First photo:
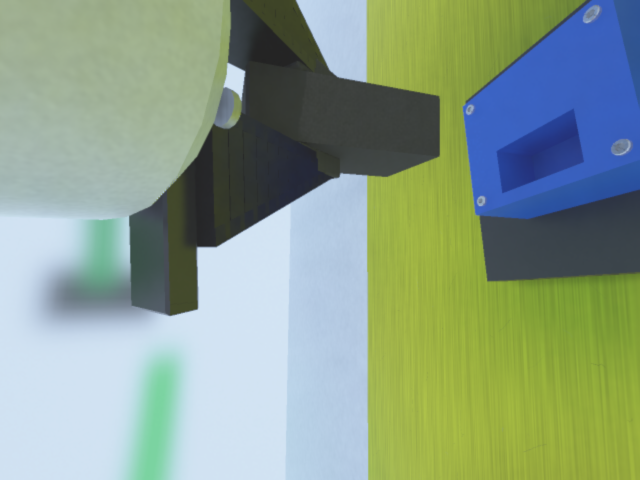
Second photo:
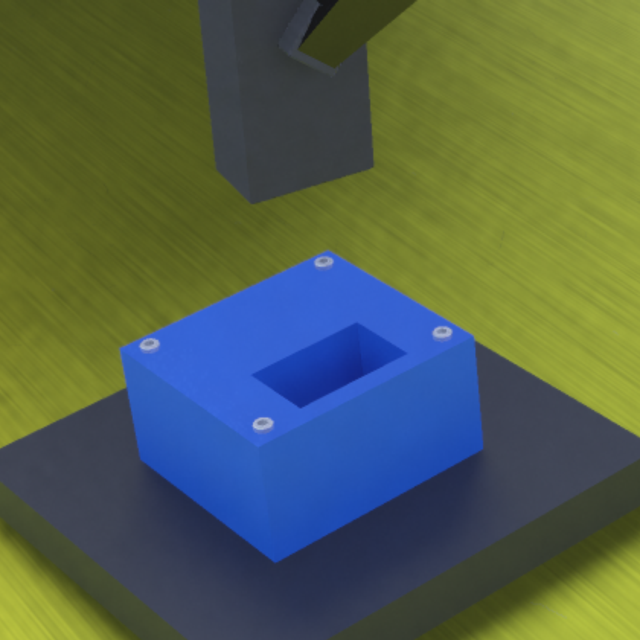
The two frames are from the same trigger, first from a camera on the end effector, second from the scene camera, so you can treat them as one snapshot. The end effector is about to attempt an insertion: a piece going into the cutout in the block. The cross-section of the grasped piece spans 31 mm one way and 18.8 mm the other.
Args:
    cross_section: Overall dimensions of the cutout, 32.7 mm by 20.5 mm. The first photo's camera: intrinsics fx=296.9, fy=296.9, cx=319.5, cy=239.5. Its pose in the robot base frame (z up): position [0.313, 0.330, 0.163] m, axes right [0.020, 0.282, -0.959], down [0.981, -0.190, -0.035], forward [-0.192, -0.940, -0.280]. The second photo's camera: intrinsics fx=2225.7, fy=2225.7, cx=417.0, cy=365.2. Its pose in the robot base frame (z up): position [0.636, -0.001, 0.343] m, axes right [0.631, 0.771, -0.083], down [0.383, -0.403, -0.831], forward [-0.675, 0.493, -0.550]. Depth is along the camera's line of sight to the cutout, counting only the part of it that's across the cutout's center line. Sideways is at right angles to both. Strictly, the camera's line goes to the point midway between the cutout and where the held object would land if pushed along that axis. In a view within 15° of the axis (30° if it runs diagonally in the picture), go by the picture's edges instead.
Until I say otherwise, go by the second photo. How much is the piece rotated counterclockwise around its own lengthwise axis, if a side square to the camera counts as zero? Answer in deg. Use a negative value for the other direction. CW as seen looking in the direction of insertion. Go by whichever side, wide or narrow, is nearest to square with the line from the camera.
24
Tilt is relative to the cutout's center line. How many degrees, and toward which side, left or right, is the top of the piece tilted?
2 degrees, right
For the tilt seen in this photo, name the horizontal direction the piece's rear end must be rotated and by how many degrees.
Left, 2°
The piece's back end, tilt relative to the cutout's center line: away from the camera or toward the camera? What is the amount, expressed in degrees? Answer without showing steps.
Toward, 1°
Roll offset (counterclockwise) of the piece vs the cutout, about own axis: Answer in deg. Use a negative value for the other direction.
-10
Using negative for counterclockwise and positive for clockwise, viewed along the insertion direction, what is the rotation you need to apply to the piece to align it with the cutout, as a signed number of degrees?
-10°
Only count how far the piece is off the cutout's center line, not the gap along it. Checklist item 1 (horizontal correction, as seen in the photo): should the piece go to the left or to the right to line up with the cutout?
Right
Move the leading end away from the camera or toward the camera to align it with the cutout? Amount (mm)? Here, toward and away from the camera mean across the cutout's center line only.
Away, 1.7 mm
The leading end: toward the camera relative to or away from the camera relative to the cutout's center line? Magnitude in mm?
Toward, 1.7 mm
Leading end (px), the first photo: [411, 142]
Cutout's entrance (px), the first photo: [533, 155]
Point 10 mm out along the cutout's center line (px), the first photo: [514, 152]
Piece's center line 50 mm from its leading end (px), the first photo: [272, 125]
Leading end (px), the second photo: [295, 171]
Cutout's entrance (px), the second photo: [329, 364]
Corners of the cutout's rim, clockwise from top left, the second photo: [250, 374], [357, 322], [408, 353], [300, 408]
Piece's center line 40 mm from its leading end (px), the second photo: [281, 10]
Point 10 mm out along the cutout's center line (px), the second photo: [325, 329]
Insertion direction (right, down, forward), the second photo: [0.08, 0.83, 0.55]
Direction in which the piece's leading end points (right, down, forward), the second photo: [0.04, 0.83, 0.56]
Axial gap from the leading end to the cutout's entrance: 54.4 mm
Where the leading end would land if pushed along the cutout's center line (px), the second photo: [320, 369]
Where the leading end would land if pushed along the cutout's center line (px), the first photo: [527, 159]
